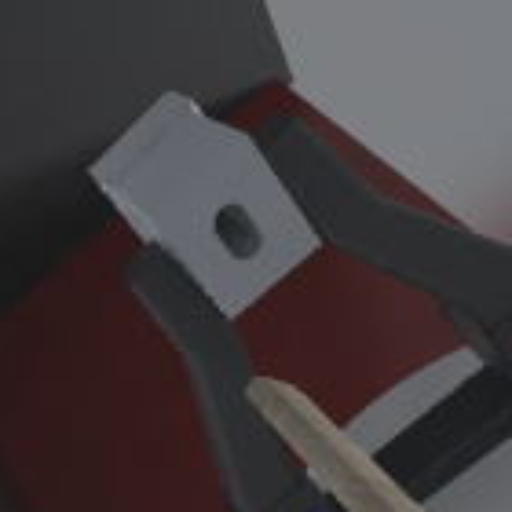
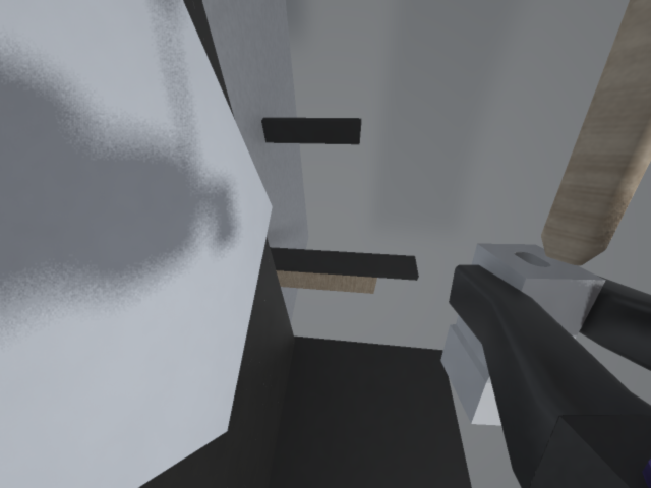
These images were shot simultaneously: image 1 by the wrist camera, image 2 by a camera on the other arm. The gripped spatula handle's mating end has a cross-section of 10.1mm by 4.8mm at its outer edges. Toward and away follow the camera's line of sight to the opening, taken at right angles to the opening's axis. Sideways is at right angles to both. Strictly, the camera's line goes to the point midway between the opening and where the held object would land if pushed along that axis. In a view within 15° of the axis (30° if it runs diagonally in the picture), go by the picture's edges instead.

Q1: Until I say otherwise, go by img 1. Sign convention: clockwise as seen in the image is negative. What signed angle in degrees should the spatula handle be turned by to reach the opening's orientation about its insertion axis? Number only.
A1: -29
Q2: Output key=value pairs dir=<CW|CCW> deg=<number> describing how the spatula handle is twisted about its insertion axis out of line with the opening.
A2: dir=CCW deg=29
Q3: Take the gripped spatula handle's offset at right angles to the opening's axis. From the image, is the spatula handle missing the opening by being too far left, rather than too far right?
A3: No
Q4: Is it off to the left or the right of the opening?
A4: right
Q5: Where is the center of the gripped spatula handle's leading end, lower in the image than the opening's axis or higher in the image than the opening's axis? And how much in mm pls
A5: Lower, 25 mm
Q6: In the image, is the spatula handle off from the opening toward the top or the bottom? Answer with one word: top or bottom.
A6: bottom
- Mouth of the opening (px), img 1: (238, 232)
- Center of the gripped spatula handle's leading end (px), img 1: (265, 385)
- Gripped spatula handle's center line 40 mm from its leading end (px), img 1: (353, 477)
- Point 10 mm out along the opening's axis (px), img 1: (255, 244)
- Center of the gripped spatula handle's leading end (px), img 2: (563, 259)
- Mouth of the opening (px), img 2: (531, 258)
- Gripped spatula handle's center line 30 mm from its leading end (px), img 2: (635, 92)
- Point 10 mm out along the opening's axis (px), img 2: (542, 228)
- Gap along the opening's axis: 10 mm
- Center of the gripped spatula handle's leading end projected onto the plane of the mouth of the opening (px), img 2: (545, 300)
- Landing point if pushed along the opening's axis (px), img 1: (248, 367)
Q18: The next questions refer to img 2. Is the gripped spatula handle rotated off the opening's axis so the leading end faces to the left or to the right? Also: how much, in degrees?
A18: 0°
